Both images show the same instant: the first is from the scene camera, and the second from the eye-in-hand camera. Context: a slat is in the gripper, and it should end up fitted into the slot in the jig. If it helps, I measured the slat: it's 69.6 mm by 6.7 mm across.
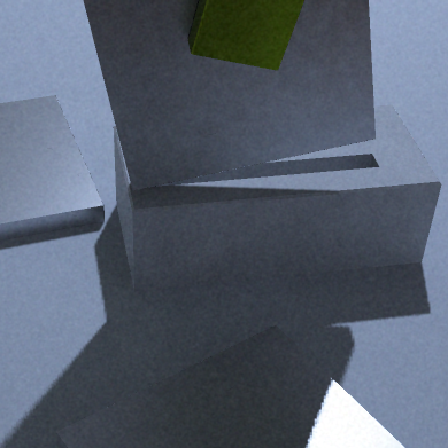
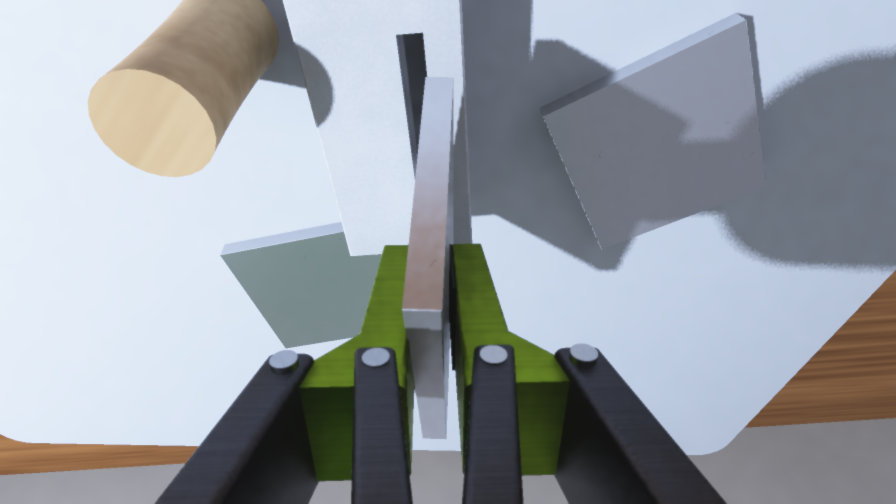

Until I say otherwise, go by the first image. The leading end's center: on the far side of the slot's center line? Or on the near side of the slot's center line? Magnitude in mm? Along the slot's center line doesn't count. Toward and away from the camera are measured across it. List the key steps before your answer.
The first image: leading end at (252, 159), slot at (262, 169)
The second image: leading end at (441, 179), slot at (422, 152)
Let g be the gap along the axis, d the offset away from the first image's camera, and s the offset to the right in the first image
s ≈ -3.2 mm
In the first image it looks 2.8 mm out along the axis: 0.82 g + 0.57 d = 2.8
In the second image it looks 5.7 mm across the axis (right is positive): -0.98 d + 0.18 s = 5.7
Solving: g = 7.9 mm, d = -6.4 mm
Answer: Near side, 6.4 mm
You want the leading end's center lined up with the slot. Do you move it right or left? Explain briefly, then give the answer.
Leading end at (252, 159), slot at (262, 169)
Gap along the axis ≈ 7.8 mm
Pushed straight in, it lands at (250, 181)
Its miss has a component of 11.1 px left
Scale that way ≈ 3.44 px/mm
Offset = 11.1 / 3.44 = 3.2 mm
Answer: Right
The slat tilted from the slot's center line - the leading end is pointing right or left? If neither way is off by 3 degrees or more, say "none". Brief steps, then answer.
Leading end at (252, 159)
20 mm back along its center line: (242, 96)
If it were straight, that would be at (257, 97)
The difference has a component of 14.9 px left
At about 3.72 px/mm, that's 14.9 / 3.72 = 4.0 mm
Its tail end leans asin(4.0 / 20) = 12° that way, so its leading end points right
Answer: Right
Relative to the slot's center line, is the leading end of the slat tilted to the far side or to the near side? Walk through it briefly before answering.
If it were straight, the slat would be seen about 56° from end-on
It's seen about 58° from end-on
Its tail end leans 58 - 56 = 2° to the far side, so its leading end points to the near side
Answer: Near side
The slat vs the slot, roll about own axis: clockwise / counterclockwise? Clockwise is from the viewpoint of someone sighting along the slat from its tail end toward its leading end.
Clockwise
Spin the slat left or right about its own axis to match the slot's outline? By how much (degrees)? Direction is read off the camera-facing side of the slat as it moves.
Right, 3 degrees
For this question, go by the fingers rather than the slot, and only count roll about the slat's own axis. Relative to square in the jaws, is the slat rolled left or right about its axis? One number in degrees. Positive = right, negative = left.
+1
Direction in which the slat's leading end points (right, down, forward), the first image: [0.17, 0.73, 0.66]
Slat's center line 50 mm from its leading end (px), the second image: (433, 328)
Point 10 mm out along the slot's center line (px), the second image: (422, 171)
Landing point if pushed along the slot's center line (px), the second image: (441, 165)
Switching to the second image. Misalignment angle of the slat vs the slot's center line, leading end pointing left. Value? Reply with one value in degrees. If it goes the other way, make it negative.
-4
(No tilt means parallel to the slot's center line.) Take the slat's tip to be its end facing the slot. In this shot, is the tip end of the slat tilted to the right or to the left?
It's tilted to the right.
